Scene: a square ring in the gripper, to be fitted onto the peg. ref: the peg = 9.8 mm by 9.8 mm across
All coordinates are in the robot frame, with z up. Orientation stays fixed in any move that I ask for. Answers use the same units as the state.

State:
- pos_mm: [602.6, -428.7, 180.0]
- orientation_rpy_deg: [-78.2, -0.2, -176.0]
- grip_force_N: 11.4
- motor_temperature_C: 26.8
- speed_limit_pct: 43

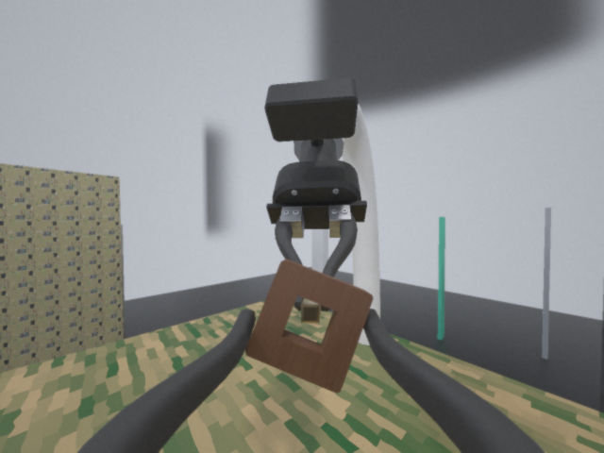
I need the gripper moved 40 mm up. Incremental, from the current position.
[0.0, 0.0, 40.0]
